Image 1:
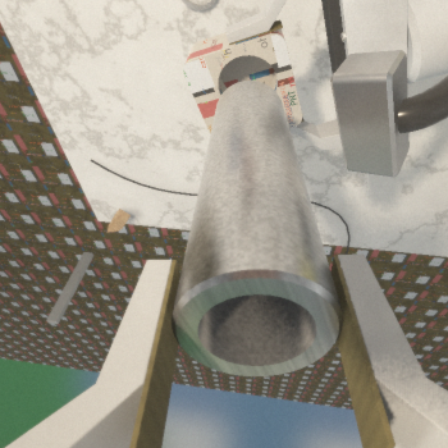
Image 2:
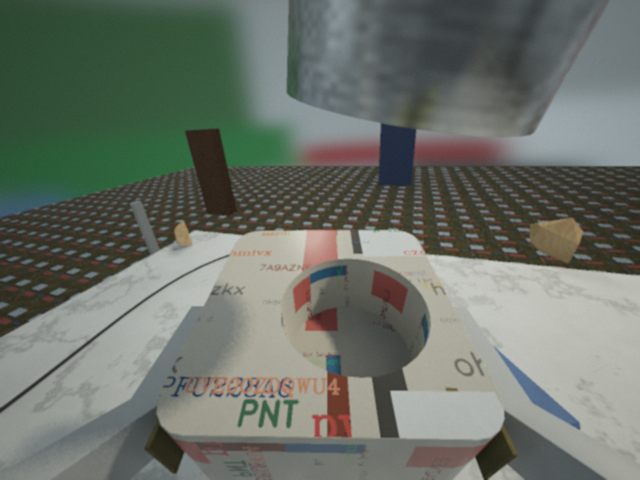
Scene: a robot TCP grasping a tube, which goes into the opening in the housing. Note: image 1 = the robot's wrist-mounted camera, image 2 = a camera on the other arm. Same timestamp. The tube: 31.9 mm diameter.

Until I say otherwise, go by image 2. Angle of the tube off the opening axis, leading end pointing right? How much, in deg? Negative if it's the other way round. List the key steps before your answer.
Leading end at (401, 104)
10 mm back along its center line: (427, 7)
If it were straight, that would be at (415, 7)
The difference has a component of 11.6 px right
At about 9.06 px/mm, that's 11.6 / 9.06 = 1.3 mm
Its rear end leans asin(1.3 / 10) = 7° that way, so its leading end points left
Answer: -7

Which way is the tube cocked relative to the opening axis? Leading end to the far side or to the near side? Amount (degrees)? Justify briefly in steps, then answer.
Leading end at (401, 104)
10 mm back along its center line: (427, 7)
If it were straight, that would be at (415, 7)
The difference has a component of 0.1 px to the near side
At about 1.75 px/mm, that's 0.1 / 1.75 = 0.1 mm
Its rear end leans asin(0.1 / 10) = 1° that way, so its leading end points to the far side
Answer: 1° to the far side

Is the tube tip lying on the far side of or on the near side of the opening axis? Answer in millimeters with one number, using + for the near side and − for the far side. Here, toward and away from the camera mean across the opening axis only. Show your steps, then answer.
Image 2: leading end at (401, 104), opening at (353, 304)
Image 1: leading end at (249, 114), opening at (247, 85)
Let g be the gap along the axis, d the offset away from image 2's camera, and s the offset to the right in image 2
s ≈ 4.5 mm
In image 2 it looks 27.6 mm out along the axis: 0.67 g + 0.74 d - 0.04 s = 27.6
In image 1 it looks 0.4 mm across the axis (right is positive): -1.0 d - 0.06 s = 0.4
Solving: g = 42.2 mm, d = -0.7 mm
Answer: 0.7

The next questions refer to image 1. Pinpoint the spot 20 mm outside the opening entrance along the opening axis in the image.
(248, 100)

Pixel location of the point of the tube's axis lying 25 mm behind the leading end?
(250, 137)

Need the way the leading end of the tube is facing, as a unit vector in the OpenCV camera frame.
[0.00, -0.51, 0.86]

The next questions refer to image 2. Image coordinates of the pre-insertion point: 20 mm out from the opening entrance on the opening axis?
(358, 234)

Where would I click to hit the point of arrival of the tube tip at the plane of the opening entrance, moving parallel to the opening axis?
(372, 309)

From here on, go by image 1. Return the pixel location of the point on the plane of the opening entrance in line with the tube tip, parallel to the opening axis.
(248, 77)

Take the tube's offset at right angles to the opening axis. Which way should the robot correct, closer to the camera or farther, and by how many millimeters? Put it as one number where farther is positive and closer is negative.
+4.5 mm

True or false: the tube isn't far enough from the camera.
True

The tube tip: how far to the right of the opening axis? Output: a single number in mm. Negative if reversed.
0.4
